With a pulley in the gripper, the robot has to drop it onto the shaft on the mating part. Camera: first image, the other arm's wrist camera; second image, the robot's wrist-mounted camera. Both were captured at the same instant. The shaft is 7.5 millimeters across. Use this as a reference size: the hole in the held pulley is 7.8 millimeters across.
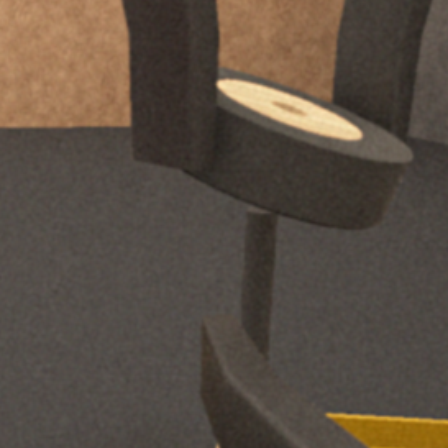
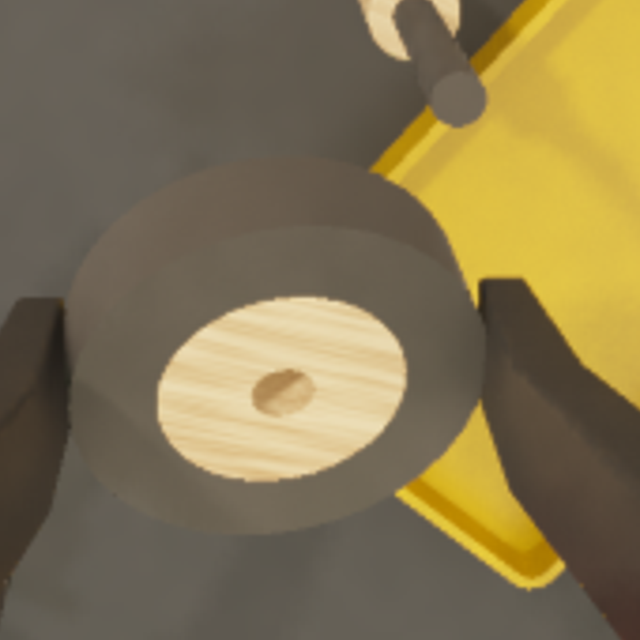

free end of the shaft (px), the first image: (262, 210)
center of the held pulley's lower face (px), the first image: (262, 173)
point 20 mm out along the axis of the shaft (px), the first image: (268, 126)
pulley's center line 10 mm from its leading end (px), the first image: (281, 127)
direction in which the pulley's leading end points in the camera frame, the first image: [-0.30, 0.88, 0.38]
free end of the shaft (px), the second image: (458, 100)
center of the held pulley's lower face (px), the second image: (264, 315)
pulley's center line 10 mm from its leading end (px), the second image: (277, 369)
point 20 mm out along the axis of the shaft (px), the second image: (483, 146)
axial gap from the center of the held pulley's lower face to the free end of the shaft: 14.2 mm
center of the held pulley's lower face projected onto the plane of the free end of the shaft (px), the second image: (263, 271)
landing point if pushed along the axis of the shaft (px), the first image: (258, 242)

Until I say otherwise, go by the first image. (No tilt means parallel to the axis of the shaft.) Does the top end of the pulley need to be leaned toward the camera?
No

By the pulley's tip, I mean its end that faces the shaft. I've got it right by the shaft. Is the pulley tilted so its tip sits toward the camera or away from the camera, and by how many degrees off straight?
Tip away from the camera, 6°

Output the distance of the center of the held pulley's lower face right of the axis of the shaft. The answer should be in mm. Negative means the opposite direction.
-0.5

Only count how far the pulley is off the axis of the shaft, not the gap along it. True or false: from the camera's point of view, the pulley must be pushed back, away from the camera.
True

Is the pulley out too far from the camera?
No
